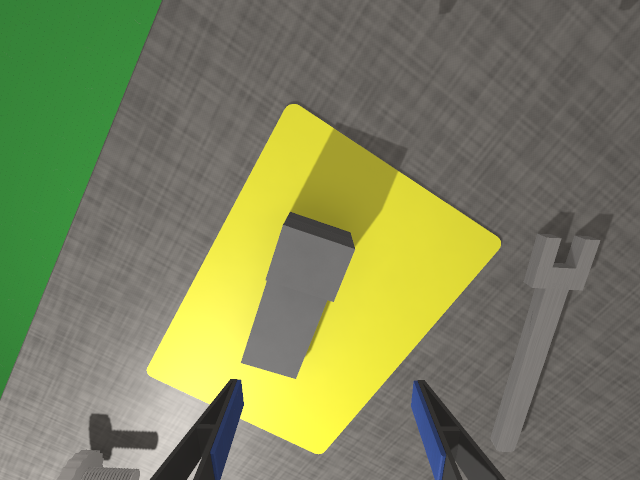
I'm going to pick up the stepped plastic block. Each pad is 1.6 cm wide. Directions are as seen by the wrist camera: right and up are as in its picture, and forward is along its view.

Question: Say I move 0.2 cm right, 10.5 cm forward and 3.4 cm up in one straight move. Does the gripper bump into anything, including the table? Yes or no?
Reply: Yes

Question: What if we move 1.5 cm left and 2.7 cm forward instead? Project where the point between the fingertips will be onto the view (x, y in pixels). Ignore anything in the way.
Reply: (300, 368)

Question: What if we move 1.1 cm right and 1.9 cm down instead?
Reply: (349, 430)

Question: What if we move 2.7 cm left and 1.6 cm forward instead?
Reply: (276, 377)

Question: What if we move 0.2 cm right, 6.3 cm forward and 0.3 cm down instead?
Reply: (327, 350)

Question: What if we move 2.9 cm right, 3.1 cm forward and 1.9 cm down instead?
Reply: (373, 397)

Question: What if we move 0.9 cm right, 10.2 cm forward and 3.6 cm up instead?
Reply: (335, 286)

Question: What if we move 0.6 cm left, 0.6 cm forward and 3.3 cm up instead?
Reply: (315, 322)

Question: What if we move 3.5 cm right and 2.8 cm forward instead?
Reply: (385, 368)
